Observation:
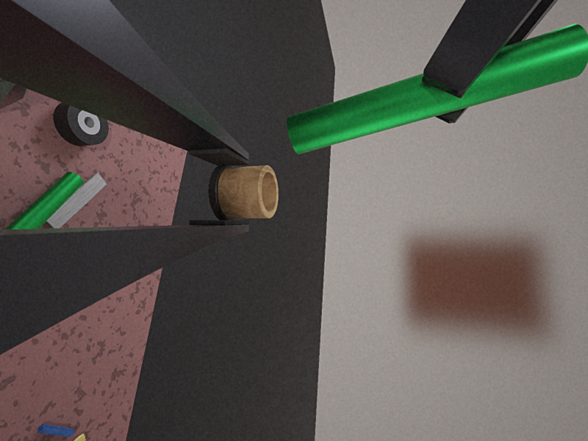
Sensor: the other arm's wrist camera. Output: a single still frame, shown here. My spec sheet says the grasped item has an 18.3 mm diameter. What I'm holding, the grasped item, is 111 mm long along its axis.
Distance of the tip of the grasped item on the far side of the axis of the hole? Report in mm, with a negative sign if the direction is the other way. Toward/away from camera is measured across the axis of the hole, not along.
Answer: +8
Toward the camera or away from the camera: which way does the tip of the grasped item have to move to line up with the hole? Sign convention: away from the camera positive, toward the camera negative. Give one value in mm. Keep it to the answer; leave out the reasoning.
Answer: -8
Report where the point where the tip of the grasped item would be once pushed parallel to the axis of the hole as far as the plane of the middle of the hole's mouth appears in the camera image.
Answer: (271, 137)
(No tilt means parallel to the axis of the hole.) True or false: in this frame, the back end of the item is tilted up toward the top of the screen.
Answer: True
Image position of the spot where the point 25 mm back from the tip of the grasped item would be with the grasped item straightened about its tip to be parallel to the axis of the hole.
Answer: (345, 131)
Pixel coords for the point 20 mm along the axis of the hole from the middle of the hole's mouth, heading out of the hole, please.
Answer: (309, 190)
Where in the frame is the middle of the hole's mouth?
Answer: (269, 192)
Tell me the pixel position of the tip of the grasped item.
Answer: (294, 135)
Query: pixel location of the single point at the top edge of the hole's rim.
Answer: (268, 171)
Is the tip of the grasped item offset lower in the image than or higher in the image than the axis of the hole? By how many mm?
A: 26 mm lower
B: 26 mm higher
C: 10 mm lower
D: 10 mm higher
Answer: B
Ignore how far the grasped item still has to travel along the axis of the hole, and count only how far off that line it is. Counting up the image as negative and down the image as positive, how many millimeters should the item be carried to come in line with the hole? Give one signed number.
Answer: +26 mm
